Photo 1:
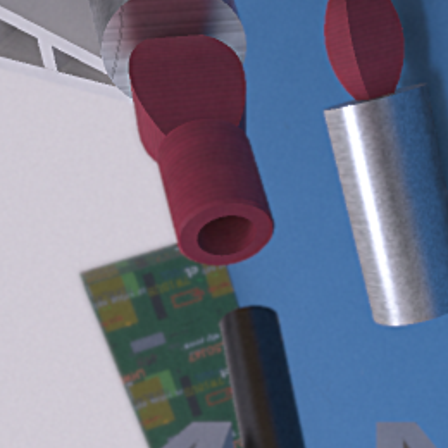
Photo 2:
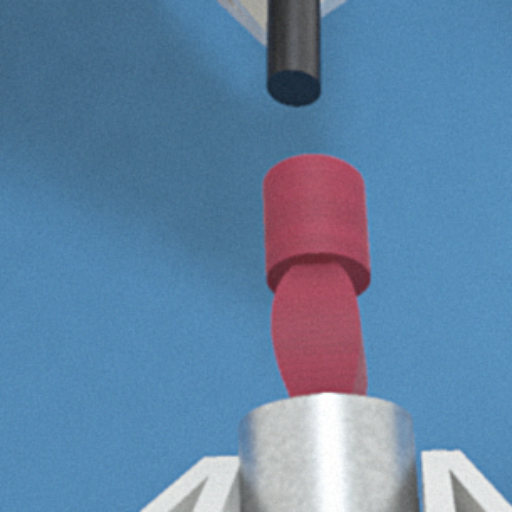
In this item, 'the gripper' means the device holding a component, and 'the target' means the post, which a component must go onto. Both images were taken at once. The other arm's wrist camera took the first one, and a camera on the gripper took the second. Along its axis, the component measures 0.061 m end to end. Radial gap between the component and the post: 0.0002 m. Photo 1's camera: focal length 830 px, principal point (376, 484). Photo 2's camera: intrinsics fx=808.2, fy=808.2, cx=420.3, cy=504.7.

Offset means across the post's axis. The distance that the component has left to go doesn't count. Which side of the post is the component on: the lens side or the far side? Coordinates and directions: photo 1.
the far side
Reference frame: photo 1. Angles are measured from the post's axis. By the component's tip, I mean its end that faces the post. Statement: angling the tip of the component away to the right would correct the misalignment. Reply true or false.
false
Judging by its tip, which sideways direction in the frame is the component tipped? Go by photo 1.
Right
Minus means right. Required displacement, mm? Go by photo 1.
-0.6 mm
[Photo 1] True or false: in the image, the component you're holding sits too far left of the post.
True
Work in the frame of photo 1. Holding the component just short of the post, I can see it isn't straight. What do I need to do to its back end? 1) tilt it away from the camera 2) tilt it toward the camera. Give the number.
2
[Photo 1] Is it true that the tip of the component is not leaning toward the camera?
No
